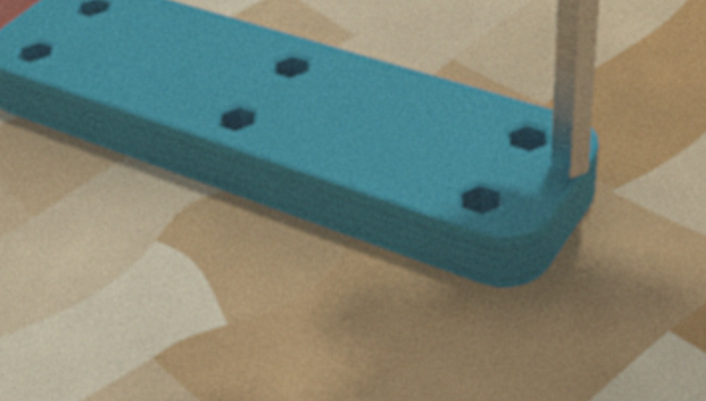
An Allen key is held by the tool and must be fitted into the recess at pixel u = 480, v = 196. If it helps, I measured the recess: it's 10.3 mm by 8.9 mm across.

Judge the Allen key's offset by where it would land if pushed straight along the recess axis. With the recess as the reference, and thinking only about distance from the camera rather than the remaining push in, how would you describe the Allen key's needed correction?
Closer to the camera

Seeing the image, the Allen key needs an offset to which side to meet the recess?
The left

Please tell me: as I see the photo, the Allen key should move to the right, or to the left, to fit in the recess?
To the left

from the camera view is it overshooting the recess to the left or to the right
to the right
